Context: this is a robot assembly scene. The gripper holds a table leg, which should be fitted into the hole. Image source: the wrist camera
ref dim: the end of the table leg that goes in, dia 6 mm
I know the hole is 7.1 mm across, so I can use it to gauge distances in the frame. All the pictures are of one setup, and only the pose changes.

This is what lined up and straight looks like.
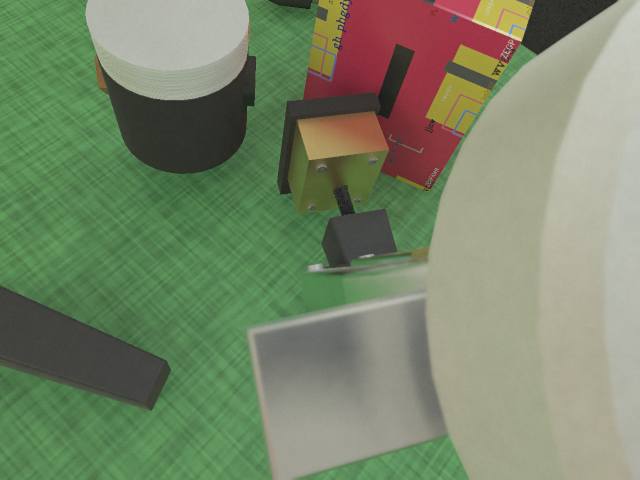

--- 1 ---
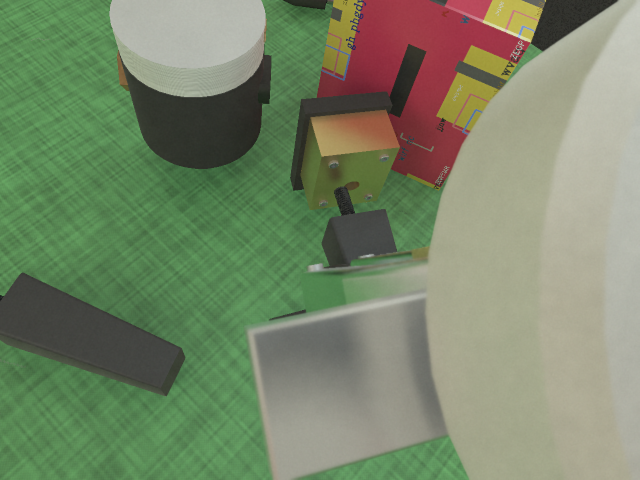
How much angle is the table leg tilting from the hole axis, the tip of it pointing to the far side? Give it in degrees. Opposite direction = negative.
0
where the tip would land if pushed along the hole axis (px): (338, 183)

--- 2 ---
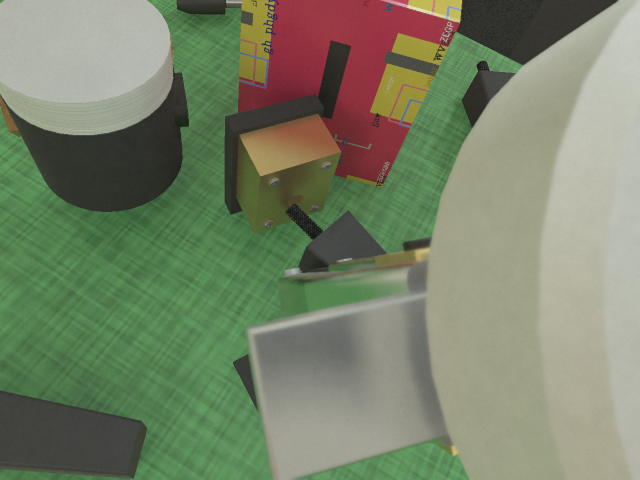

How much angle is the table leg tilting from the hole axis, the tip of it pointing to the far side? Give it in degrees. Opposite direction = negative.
-11
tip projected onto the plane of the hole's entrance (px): (289, 205)

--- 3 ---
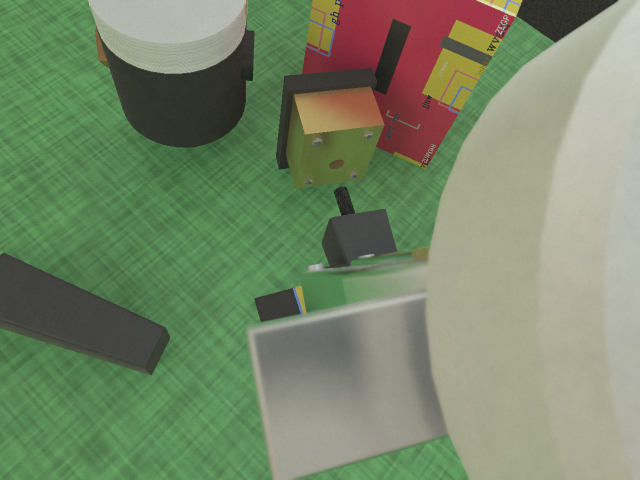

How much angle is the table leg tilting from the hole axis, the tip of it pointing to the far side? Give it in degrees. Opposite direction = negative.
2
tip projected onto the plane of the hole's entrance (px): (333, 166)

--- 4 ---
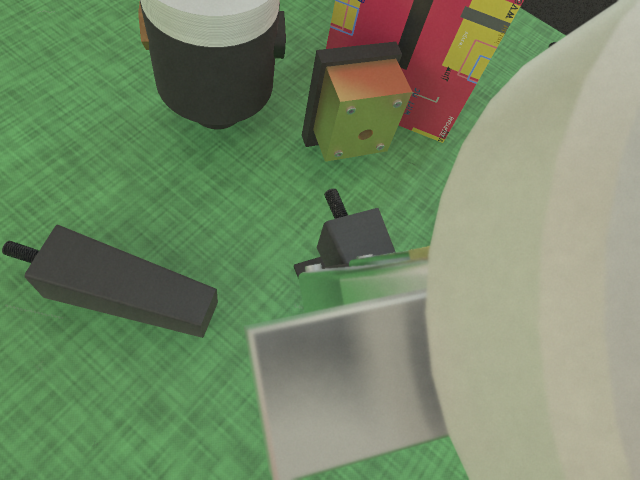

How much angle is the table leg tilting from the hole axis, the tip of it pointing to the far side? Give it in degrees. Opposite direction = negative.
-1
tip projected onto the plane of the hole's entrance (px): (312, 143)

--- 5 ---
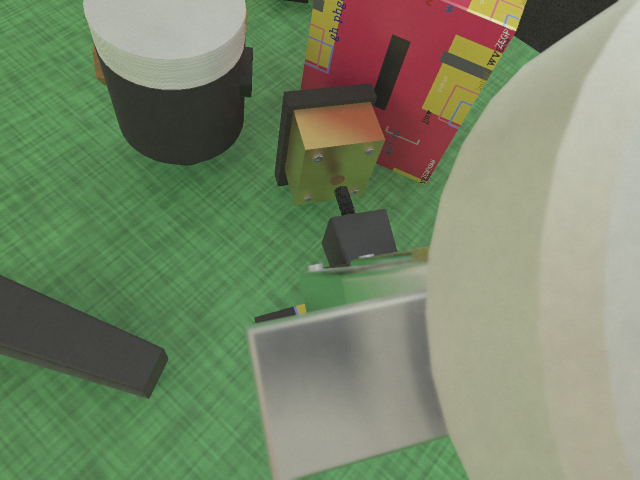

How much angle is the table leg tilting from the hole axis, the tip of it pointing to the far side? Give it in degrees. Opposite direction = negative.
-1
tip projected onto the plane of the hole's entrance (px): (337, 180)

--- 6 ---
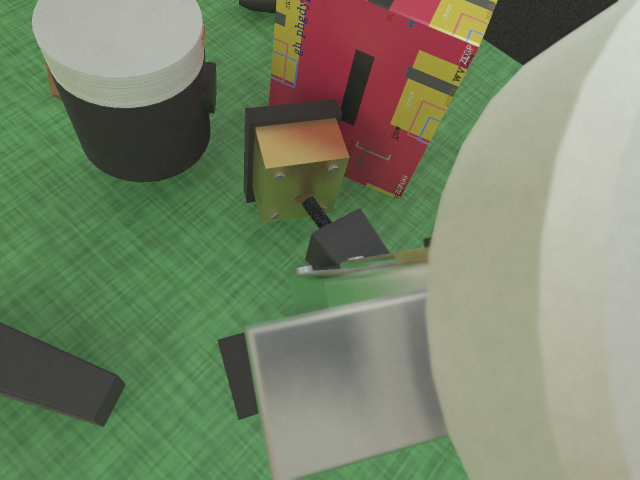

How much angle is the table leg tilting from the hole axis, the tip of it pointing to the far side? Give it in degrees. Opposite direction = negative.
-4
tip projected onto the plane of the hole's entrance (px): (306, 198)

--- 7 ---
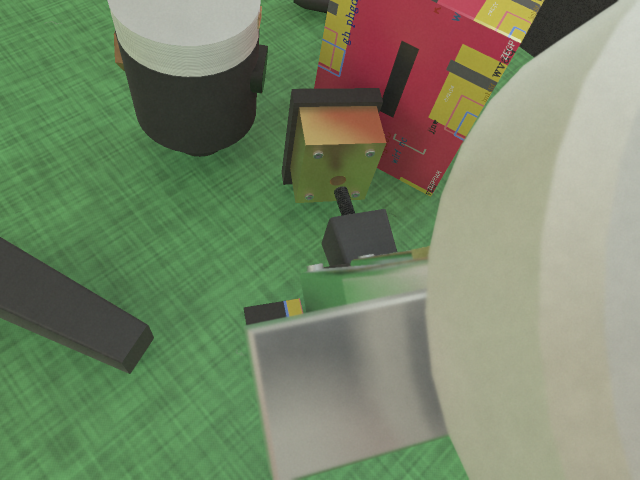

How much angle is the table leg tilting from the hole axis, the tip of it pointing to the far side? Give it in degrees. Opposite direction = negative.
-3
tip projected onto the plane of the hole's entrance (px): (338, 178)
